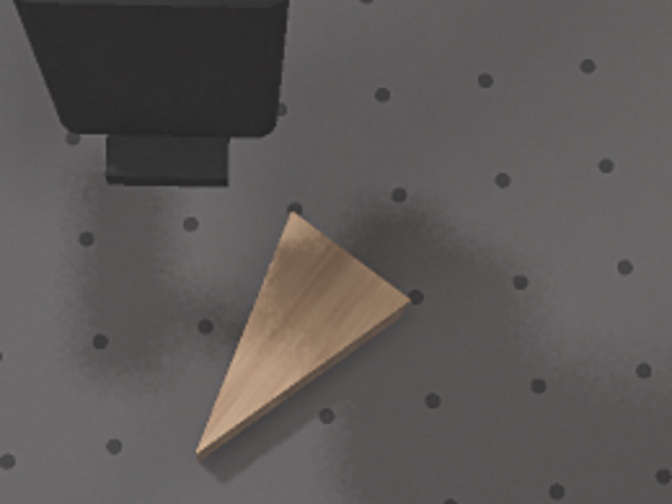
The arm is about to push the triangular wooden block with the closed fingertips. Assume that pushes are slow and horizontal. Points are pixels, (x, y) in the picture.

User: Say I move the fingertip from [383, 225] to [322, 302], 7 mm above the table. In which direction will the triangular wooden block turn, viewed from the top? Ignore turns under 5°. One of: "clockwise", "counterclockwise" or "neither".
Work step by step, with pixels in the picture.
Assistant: In the picture, it goes mostly down.
The center of mass is at [297, 329]. Projected to the push's height, it's at [296, 334].
The push's line passes through the center of mass.
Pushing down, through the center of mass, slides it with almost no turn.
Answer: neither
